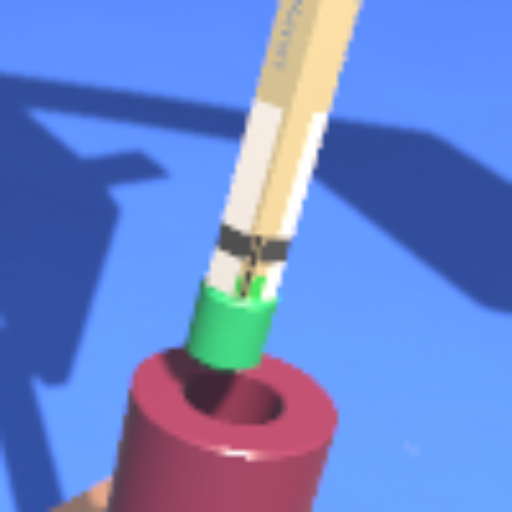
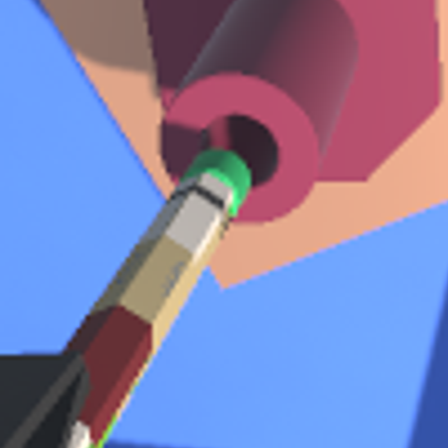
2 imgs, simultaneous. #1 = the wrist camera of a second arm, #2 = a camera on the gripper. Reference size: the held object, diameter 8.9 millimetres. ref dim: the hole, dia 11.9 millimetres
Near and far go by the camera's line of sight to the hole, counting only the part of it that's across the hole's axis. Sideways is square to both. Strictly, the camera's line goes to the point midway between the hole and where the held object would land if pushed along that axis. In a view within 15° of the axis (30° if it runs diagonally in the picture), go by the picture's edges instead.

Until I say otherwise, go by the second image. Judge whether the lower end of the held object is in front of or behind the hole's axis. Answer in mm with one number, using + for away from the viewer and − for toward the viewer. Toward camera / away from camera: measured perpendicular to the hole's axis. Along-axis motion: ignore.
+2.3

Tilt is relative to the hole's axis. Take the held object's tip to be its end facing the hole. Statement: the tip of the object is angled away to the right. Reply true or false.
true

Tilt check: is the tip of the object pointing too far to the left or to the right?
right

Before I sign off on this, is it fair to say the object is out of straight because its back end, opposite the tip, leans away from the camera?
No

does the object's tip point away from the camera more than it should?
yes

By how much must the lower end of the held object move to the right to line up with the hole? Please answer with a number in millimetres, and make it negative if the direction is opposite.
+0.7
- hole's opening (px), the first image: [233, 395]
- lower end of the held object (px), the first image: [220, 357]
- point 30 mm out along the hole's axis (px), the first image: [288, 169]
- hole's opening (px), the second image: [238, 152]
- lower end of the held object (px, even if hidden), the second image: [222, 175]
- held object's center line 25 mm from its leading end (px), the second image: [180, 241]
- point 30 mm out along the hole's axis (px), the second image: [195, 241]
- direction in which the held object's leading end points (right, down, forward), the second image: [0.06, -0.54, 0.84]
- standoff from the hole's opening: 4.6 mm
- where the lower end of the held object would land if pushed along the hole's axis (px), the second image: [228, 162]
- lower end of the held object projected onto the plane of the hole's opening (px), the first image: [213, 389]
